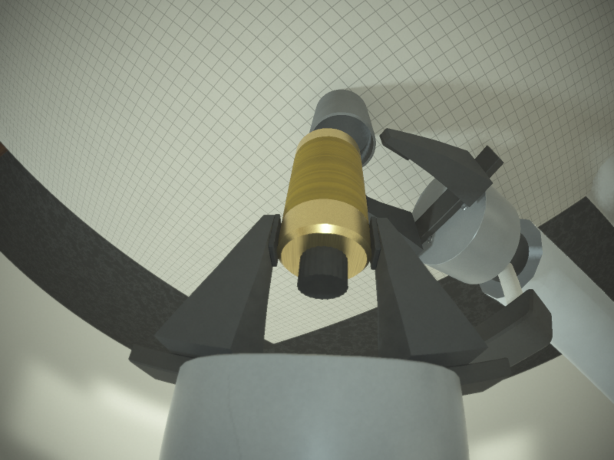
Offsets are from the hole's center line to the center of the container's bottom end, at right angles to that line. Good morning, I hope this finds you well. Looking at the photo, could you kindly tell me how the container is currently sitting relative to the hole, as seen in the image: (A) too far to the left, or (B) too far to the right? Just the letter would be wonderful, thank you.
A
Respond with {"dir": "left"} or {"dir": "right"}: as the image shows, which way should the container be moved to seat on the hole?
{"dir": "right"}
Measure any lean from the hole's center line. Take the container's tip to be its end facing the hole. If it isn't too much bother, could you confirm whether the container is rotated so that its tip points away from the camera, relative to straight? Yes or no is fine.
No
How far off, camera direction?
2 mm too far from the camera.
